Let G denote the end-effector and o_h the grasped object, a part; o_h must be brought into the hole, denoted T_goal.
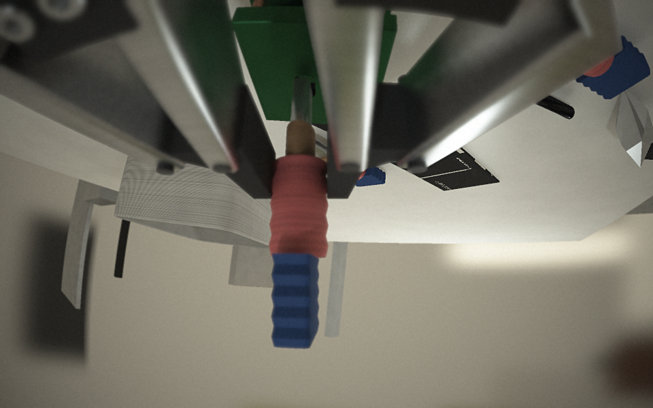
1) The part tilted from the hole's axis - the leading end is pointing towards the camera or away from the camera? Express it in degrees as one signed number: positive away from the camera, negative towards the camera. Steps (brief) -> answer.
Leading end at (303, 87)
50 mm back along its center line: (299, 213)
If it were straight, that would be at (284, 213)
The difference has a component of 0.4 px towards the camera
At about 0.55 px/mm, that's 0.4 / 0.55 = 0.7 mm
Its tail end leans asin(0.7 / 50) = 1° that way, so its leading end points away from the camera
=> 1
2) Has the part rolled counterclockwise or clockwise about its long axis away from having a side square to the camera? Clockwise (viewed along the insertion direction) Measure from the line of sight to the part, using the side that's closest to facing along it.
counterclockwise
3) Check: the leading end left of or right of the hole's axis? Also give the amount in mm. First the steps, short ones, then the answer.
Leading end at (303, 87), hole at (305, 86)
Gap along the axis ≈ 3.3 mm
Pushed straight in, it lands at (304, 80)
Its miss has a component of 2.1 px left
Scale that way ≈ 2.49 px/mm
Offset = 2.1 / 2.49 = 0.8 mm
=> left, 0.8 mm
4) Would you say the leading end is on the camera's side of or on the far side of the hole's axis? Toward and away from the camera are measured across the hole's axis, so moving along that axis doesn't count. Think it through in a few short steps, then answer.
Leading end at (303, 87), hole at (305, 86)
Gap along the axis ≈ 3.3 mm
Pushed straight in, it lands at (304, 80)
Its miss has a component of 6.0 px towards the camera
Scale that way ≈ 1.39 px/mm
Offset = 6.0 / 1.39 = 4.3 mm
=> camera's side
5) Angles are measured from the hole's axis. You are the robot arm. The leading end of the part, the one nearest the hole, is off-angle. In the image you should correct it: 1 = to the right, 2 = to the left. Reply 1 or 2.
1
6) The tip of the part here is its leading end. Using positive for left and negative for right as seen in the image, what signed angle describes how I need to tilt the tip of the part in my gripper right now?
-6°
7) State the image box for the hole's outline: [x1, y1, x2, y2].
[294, 75, 315, 97]
